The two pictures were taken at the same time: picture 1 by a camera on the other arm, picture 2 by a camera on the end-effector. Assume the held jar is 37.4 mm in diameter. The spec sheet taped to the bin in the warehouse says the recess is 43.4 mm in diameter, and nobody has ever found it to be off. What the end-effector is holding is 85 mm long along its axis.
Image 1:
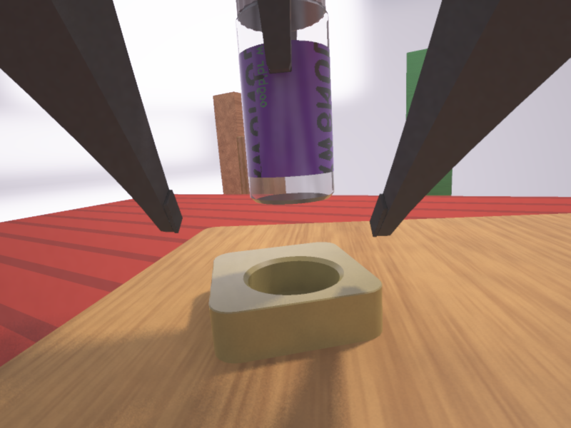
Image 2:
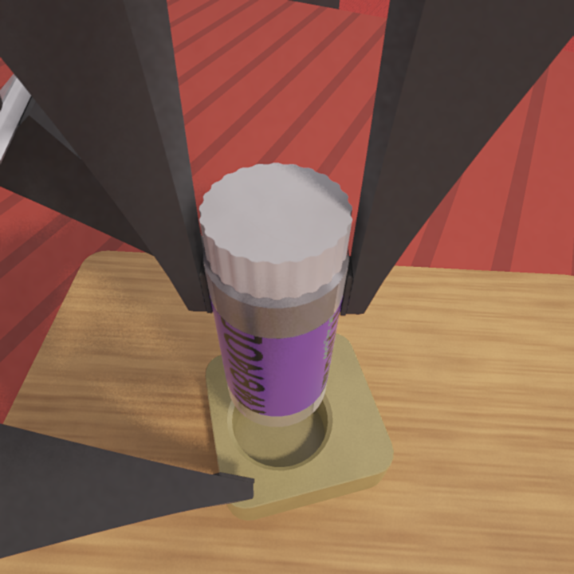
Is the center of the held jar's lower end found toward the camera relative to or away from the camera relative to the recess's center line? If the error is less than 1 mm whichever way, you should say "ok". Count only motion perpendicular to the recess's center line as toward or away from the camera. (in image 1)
Toward

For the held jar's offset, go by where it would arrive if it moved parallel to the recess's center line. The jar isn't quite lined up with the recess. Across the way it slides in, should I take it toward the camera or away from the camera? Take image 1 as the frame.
away

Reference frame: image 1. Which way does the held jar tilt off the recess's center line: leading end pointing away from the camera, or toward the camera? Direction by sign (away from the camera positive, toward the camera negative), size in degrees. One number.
0

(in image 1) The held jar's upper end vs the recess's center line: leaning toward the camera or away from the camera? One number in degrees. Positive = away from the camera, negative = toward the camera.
0

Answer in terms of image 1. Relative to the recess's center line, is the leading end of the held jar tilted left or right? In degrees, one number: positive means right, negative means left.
0
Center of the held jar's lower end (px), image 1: (292, 197)
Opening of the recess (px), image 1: (293, 272)
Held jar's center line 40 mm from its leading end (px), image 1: (286, 104)
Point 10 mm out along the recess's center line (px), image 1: (291, 252)
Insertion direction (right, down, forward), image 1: [0.07, 0.98, 0.20]
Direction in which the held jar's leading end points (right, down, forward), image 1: [0.06, 0.98, 0.20]
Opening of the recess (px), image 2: (280, 416)
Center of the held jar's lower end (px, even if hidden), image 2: (277, 381)
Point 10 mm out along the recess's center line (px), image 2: (280, 406)
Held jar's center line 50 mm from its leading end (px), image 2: (276, 301)
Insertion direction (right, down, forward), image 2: [-0.02, 0.64, 0.77]
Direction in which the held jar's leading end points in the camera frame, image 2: [-0.01, 0.64, 0.77]
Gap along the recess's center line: 35.9 mm
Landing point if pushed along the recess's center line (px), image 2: (277, 419)
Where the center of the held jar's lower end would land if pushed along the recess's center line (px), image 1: (297, 273)

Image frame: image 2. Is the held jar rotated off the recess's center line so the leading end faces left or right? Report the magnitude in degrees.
0 degrees

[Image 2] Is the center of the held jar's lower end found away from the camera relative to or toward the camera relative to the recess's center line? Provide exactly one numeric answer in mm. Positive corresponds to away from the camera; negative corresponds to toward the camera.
-1.8
